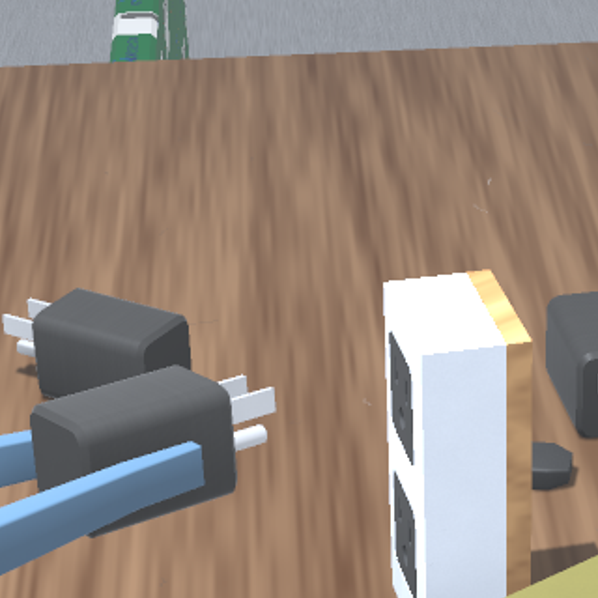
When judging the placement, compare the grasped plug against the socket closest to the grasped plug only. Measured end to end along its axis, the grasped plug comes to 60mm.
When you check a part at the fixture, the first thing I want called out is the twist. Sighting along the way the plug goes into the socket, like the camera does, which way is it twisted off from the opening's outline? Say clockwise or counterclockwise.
counterclockwise

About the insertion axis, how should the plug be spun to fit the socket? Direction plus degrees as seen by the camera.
CW 8°

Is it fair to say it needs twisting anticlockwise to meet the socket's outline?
No

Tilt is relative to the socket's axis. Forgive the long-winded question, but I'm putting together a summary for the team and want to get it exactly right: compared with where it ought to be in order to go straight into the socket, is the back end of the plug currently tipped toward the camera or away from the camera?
Toward

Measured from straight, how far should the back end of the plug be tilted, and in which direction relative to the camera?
23°, away from the camera

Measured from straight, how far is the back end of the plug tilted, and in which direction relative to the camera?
23°, toward the camera

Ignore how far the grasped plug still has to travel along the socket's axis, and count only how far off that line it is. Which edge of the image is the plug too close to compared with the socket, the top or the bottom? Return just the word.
top

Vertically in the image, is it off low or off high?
High

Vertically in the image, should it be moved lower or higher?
Lower

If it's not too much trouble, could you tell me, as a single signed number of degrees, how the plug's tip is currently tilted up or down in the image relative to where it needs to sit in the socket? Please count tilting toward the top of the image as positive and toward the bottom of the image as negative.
+8°

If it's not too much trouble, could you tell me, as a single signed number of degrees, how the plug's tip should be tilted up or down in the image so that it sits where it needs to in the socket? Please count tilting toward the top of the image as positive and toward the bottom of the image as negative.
-8°
